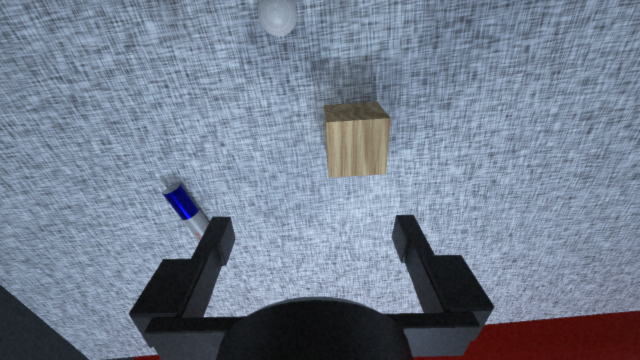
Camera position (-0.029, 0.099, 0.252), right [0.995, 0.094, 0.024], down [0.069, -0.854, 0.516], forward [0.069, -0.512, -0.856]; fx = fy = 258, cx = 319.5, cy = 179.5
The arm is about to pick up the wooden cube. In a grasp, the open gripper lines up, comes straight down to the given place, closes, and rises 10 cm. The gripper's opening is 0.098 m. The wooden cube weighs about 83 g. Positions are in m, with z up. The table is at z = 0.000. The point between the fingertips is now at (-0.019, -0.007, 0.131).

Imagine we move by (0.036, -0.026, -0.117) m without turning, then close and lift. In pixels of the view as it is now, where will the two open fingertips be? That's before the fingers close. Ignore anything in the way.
(299, 173) and (391, 173)

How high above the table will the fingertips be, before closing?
0.014 m

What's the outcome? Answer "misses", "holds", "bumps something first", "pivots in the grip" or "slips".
misses

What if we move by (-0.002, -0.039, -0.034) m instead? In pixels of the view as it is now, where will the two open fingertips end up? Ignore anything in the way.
(245, 236) and (367, 235)

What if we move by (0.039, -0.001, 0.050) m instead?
(291, 308) and (503, 304)

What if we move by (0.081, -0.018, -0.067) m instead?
(347, 197) and (456, 196)

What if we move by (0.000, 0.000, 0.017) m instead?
(225, 248) and (401, 246)

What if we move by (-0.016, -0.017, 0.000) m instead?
(209, 246) and (362, 244)

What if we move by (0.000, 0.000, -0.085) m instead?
(258, 163) and (368, 163)

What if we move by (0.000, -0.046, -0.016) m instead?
(243, 260) and (373, 258)

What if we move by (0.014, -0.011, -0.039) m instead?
(266, 205) and (394, 204)
